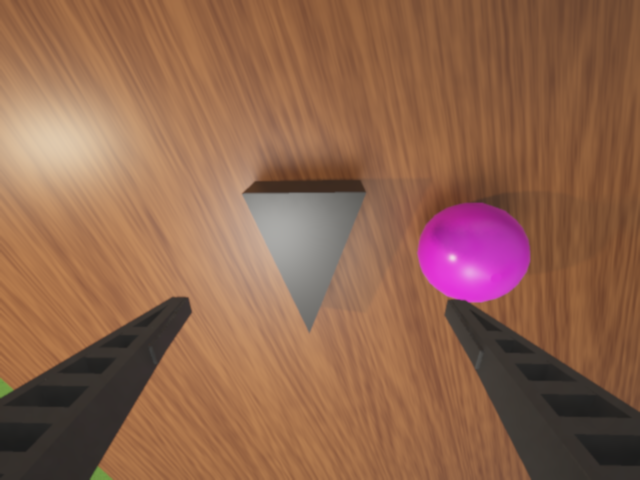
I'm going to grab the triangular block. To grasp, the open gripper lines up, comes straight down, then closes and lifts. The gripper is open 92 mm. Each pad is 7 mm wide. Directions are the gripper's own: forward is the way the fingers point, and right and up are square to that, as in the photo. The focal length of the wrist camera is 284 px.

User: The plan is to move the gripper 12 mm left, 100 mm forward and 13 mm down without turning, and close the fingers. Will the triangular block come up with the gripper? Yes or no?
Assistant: Yes

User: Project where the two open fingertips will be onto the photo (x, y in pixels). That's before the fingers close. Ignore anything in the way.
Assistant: (239, 232) and (370, 233)

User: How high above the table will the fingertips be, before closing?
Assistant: 10 mm

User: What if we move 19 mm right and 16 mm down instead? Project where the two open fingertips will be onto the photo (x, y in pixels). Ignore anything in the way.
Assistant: (248, 339) and (489, 342)

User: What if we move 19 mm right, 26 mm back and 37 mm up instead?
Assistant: (189, 241) and (607, 243)
